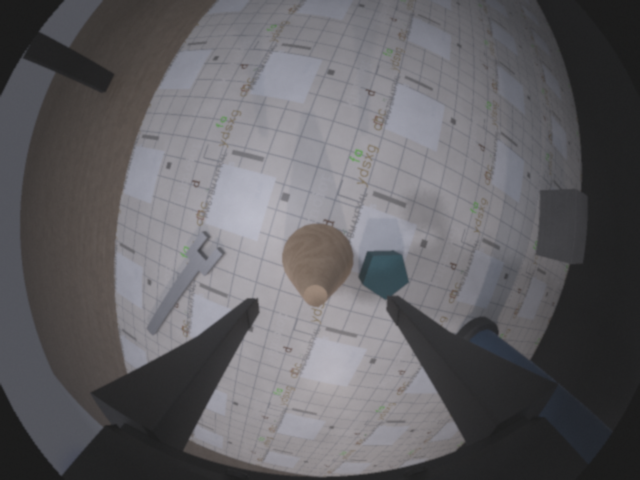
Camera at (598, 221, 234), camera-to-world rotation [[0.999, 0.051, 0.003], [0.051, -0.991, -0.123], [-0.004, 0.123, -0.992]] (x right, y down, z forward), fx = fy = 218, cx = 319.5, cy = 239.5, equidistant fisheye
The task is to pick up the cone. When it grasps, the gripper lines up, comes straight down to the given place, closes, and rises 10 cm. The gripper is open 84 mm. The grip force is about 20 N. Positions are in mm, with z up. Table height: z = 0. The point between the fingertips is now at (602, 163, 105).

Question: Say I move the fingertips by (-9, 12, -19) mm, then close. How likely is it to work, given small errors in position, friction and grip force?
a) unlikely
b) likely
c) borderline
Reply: b
